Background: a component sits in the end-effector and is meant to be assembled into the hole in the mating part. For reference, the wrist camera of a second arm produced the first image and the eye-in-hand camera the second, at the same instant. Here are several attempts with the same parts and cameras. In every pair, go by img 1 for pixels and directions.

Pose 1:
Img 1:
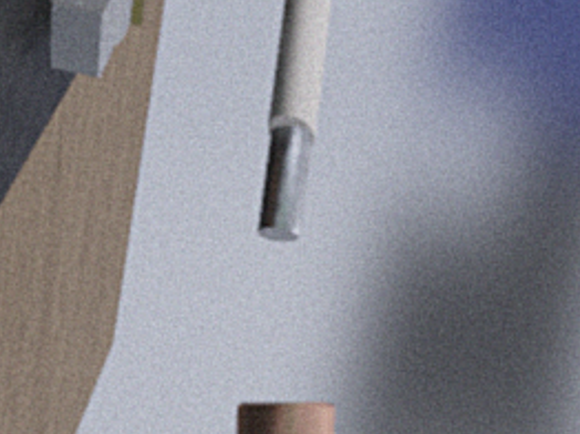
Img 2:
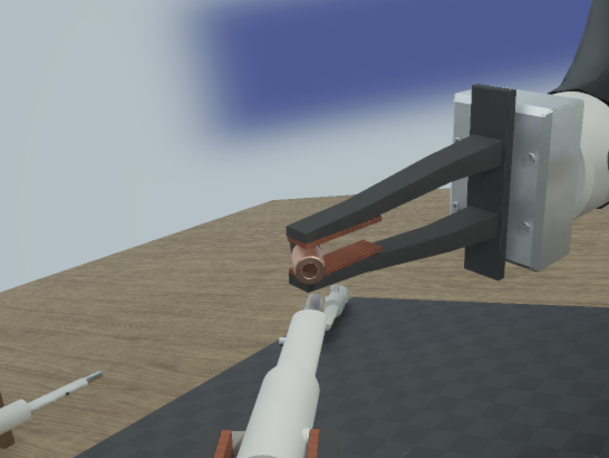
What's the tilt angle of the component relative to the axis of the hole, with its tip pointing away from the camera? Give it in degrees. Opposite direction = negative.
-11
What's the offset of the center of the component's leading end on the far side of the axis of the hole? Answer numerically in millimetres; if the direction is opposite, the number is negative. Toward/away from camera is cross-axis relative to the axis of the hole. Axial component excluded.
+0.4
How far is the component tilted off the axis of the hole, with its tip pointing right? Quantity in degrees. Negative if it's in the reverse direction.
-5
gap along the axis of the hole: 19.3 mm

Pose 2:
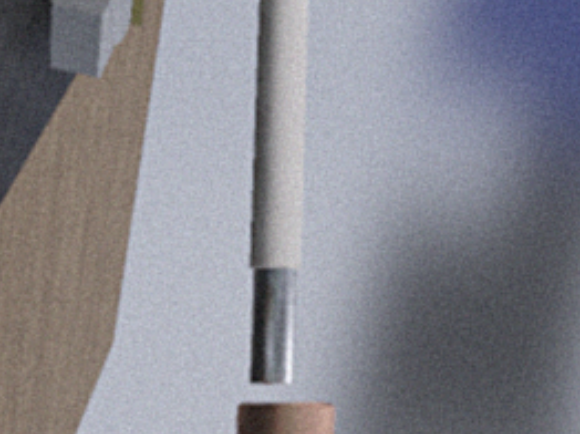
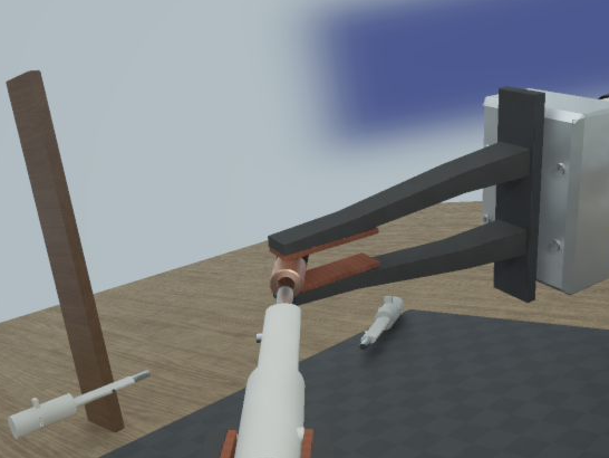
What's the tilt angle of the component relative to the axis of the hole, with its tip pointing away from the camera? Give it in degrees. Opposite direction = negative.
+4
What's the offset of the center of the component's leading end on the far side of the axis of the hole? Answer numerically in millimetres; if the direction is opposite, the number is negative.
+0.4
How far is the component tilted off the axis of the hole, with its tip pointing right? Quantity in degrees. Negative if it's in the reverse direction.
0
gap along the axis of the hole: 2.1 mm

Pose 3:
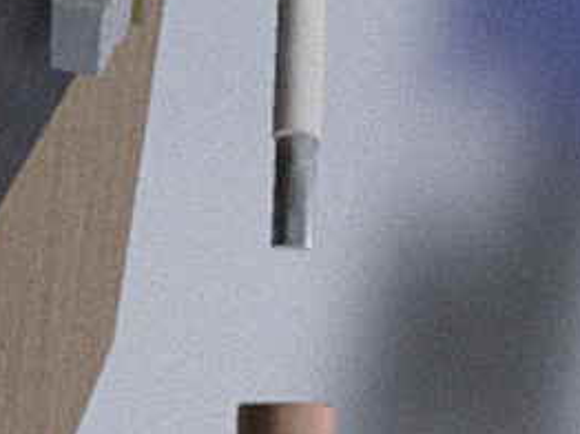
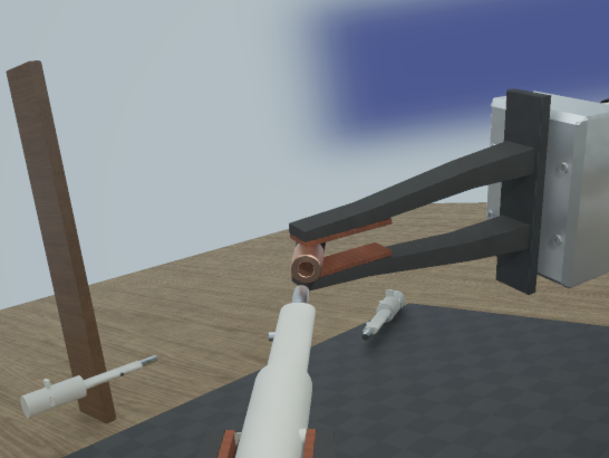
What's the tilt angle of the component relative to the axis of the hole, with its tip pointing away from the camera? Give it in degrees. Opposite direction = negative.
0
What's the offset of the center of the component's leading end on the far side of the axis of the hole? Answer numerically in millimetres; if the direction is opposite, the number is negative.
0.0
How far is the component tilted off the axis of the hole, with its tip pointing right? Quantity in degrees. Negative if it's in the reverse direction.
0
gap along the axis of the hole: 17.8 mm

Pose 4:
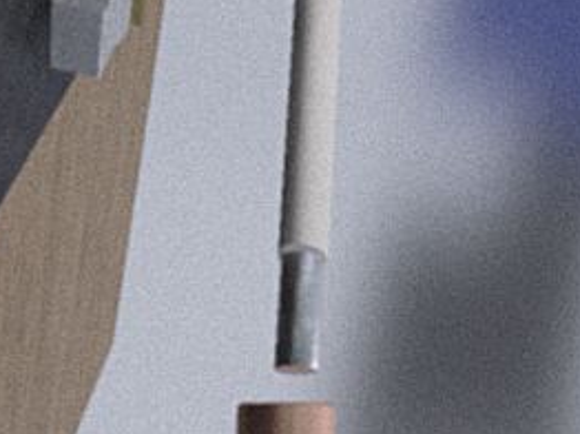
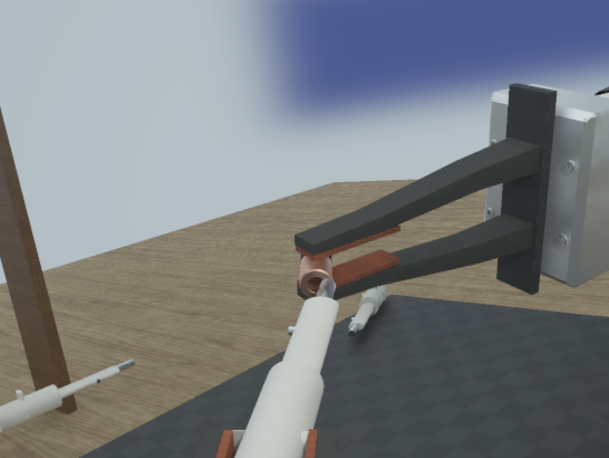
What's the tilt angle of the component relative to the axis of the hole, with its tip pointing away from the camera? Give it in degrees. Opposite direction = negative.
-10
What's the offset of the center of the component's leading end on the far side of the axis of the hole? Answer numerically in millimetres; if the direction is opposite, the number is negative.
-4.2
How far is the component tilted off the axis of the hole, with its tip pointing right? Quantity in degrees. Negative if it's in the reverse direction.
-1
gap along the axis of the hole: 3.4 mm
